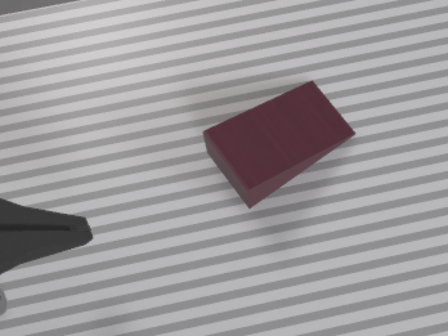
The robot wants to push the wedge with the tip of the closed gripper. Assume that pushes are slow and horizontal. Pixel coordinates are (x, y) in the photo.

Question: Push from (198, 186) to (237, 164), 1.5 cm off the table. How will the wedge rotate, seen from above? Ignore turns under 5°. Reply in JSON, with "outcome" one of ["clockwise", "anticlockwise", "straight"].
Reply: {"outcome": "straight"}
